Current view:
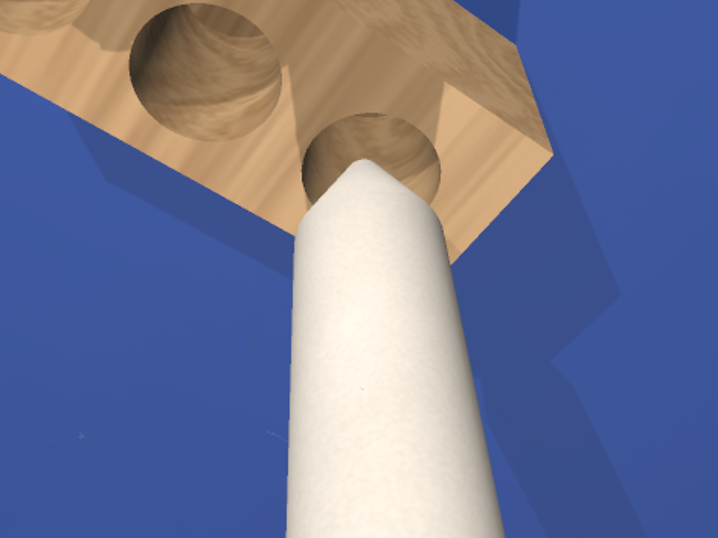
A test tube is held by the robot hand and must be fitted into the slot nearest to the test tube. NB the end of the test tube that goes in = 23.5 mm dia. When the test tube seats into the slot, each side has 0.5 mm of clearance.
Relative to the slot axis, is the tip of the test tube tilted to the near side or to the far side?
Near side
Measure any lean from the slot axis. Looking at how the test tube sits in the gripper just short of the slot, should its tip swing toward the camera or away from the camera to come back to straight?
Its tip should swing 2° away from the camera.
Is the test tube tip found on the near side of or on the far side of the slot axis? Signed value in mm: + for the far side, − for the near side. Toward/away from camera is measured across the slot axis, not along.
-0.5
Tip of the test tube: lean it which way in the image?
Right
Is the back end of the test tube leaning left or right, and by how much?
Right, 3°
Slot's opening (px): [371, 175]
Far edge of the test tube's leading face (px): [363, 187]
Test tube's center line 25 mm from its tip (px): [371, 261]
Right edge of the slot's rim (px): [440, 175]
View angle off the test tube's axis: 33 degrees
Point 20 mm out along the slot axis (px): [371, 240]
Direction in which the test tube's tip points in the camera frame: [-0.09, -0.57, 0.81]
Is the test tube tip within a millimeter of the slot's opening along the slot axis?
Yes
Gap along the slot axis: 0.3 mm
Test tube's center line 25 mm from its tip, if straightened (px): [362, 258]
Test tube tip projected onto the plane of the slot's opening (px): [363, 172]
